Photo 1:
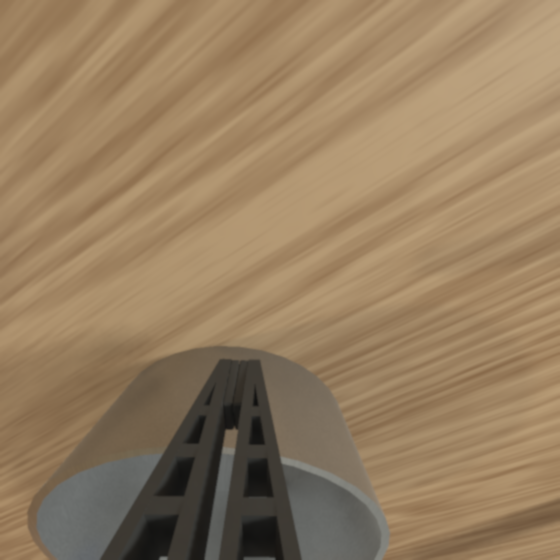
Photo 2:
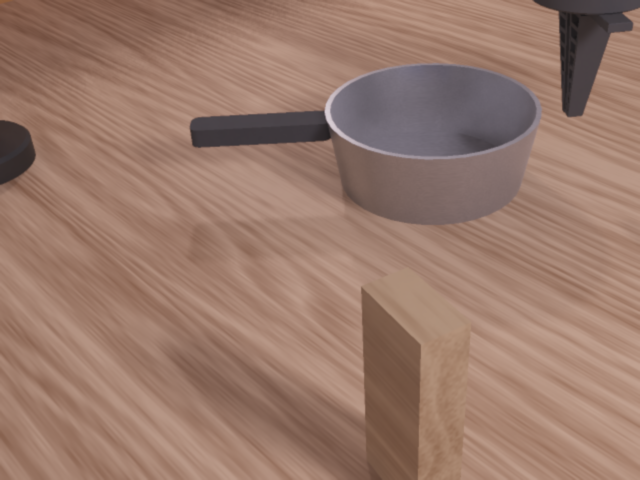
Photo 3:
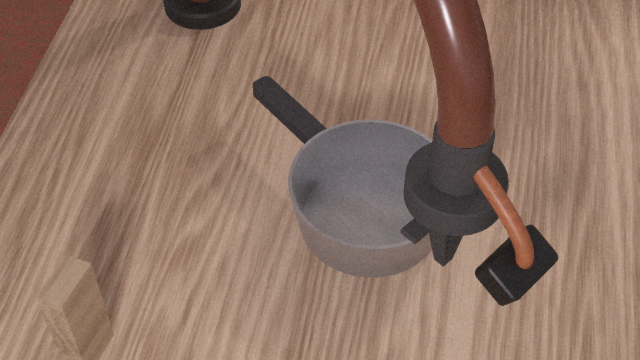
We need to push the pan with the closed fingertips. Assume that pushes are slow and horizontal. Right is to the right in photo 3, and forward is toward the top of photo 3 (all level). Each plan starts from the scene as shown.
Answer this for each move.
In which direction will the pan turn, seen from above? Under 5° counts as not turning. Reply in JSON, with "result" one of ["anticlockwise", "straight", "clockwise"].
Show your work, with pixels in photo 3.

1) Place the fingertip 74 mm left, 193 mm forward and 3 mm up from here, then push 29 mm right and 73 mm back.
Center of mass: (366, 202)
Path: (353, 98) to (385, 154)
Looking along the push, its line passes 29 mm left of the center of mass.
Pushing on the left turns it clockwise.
Answer: {"result": "clockwise"}

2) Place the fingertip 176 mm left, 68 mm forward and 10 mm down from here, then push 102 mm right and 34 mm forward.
Center of mass: (366, 202)
Path: (246, 205) to (355, 177)
Looking along the push, its line passes 19 mm left of the center of mass.
Pushing on the left turns it clockwise.
Answer: {"result": "clockwise"}

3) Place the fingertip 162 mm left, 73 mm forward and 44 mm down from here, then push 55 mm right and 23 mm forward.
Center of mass: (366, 202)
Path: (262, 222) to (320, 204)
Looking along the push, its line passes 26 mm left of the center of mass.
Pushing on the left turns it clockwise.
Answer: {"result": "clockwise"}

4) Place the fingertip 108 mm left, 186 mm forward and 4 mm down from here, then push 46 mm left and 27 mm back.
Center of mass: (366, 202)
Path: (319, 108) to (271, 128)
Looking along the push, its line passes 110 mm right of the center of mass.
Pushing on the right turns it counterclockwise.
Answer: {"result": "anticlockwise"}

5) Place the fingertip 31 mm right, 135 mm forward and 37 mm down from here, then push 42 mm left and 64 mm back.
Center of mass: (366, 202)
Path: (459, 168) to (422, 220)
Looking along the push, its line passes 52 mm left of the center of mass.
Pushing on the left turns it clockwise.
Answer: {"result": "clockwise"}
